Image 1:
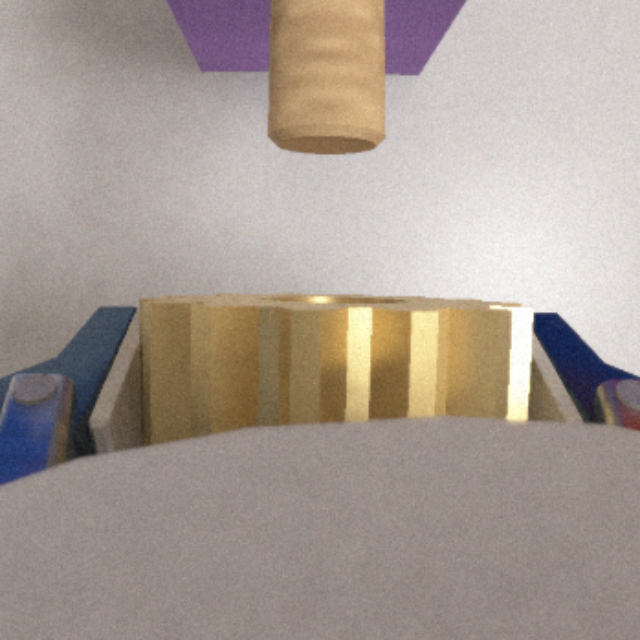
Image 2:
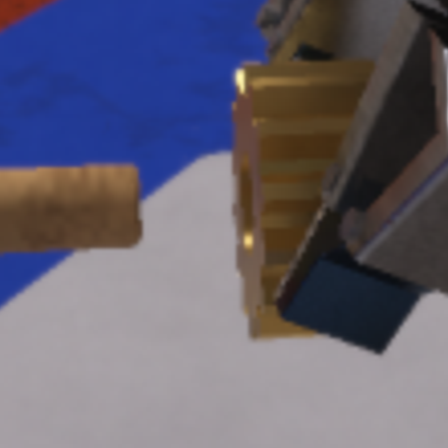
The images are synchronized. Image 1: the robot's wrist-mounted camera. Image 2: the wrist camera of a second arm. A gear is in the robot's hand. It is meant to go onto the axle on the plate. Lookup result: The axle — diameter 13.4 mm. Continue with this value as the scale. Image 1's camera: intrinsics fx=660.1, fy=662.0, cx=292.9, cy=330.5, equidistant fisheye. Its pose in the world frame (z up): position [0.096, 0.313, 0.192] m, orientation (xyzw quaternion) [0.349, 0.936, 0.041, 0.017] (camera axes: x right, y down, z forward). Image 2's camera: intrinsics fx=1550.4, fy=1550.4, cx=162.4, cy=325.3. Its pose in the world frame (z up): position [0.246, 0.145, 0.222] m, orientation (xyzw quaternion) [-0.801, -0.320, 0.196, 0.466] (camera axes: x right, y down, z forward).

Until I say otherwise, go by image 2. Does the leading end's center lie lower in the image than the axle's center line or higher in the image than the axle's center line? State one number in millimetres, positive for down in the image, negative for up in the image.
+1

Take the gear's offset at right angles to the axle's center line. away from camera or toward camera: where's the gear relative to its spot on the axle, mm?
away from camera, 2 mm
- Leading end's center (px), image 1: (335, 299)
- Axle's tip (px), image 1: (326, 145)
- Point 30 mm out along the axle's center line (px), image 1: (322, 408)
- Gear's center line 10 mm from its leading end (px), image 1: (334, 385)
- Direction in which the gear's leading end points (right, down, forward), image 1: [0.01, -1.00, -0.09]
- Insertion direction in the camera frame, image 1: [0.01, -1.00, -0.09]
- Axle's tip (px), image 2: (139, 205)
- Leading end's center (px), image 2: (246, 203)
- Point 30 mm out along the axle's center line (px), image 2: (324, 197)
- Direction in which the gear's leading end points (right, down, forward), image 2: [-1.00, 0.05, -0.06]
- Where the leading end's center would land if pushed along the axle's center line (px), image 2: (139, 208)
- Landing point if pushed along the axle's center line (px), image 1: (337, 147)

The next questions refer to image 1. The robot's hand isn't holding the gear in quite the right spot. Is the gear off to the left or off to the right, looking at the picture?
It's off to the right.

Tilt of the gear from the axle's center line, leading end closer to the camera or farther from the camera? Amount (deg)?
0°
